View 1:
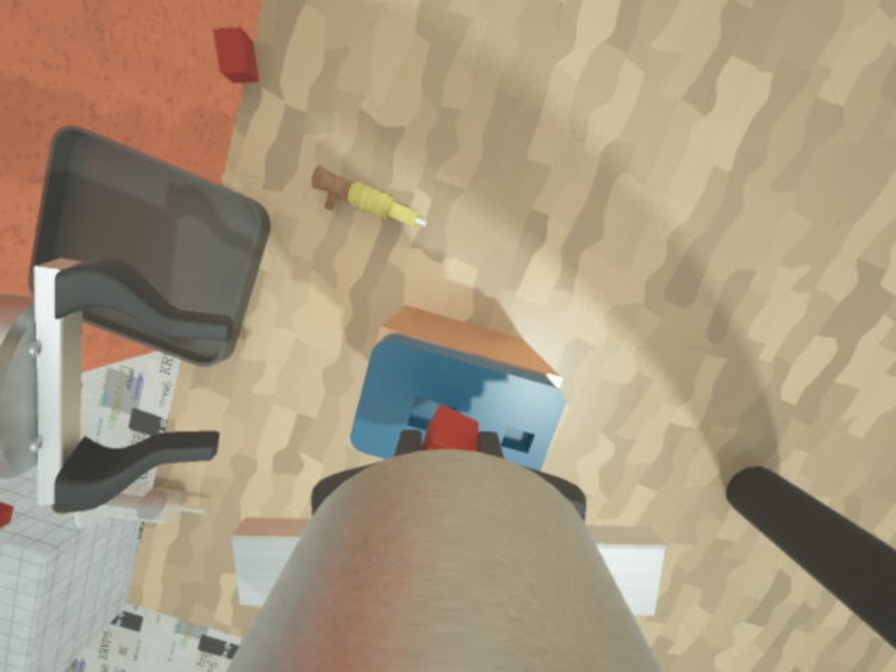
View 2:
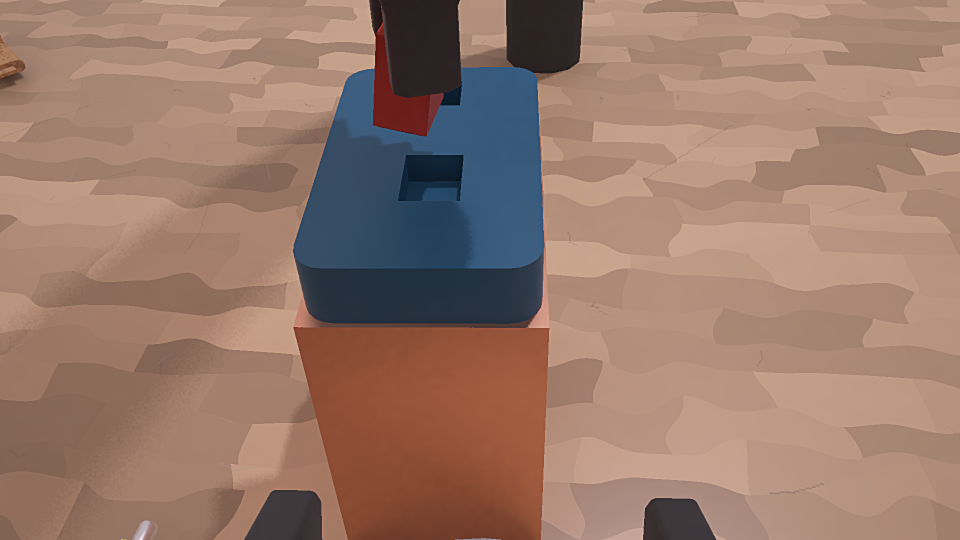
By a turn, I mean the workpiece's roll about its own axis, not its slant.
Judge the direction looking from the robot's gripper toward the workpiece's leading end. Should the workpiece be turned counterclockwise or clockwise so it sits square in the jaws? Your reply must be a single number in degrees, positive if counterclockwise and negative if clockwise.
+24

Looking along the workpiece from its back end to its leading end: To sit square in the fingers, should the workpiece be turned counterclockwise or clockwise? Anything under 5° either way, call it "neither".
Counterclockwise
